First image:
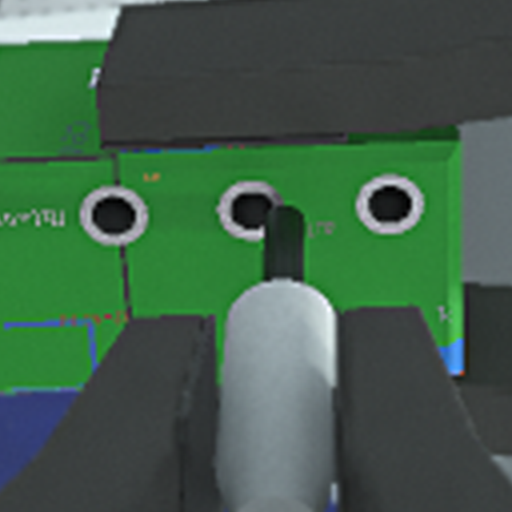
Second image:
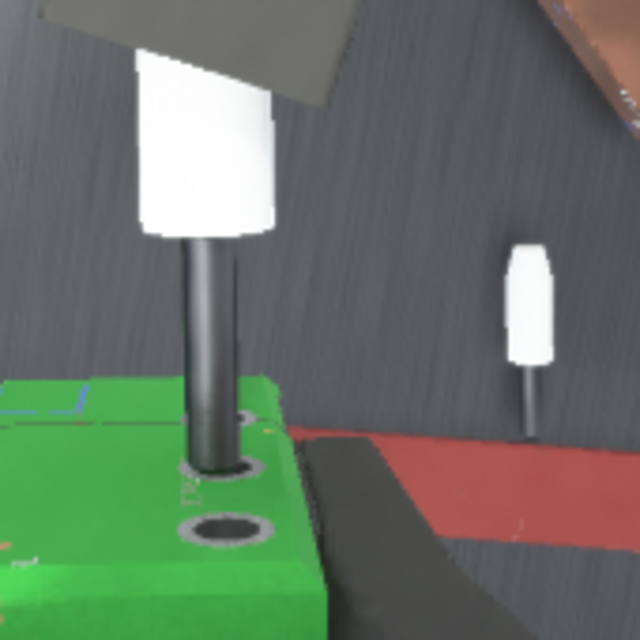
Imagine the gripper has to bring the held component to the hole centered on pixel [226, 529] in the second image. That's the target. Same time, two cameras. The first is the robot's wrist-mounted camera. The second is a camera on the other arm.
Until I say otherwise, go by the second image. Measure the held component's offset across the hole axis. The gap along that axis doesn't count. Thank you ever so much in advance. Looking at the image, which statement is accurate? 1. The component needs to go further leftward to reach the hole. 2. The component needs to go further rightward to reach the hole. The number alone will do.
2

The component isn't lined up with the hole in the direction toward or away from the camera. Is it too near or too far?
Too far

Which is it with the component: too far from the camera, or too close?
Too far from the camera, 10 mm.
